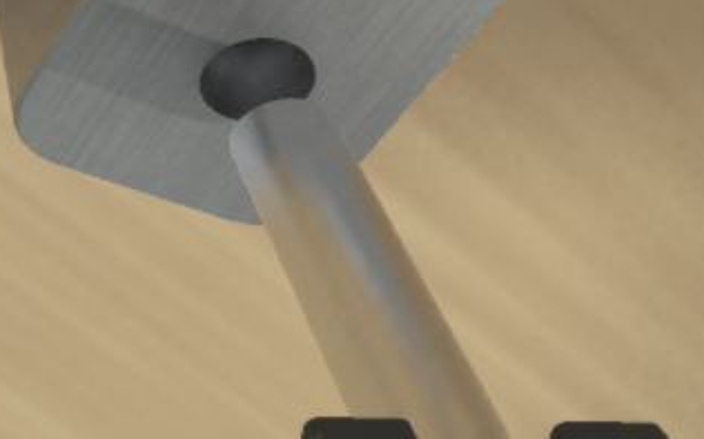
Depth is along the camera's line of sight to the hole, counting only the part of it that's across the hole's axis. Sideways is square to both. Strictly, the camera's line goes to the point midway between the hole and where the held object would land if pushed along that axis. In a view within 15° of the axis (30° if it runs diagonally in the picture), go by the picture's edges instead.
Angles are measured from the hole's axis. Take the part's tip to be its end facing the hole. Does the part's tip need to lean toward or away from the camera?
It needs to lean away from the camera.
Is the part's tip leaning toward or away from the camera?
It's leaning toward the camera.
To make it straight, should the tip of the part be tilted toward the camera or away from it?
The tip should be tilted 2.4° away from the camera.
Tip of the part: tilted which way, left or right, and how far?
3.6° to the left
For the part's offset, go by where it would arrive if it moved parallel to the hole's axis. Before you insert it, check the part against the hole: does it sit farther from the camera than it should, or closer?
Farther
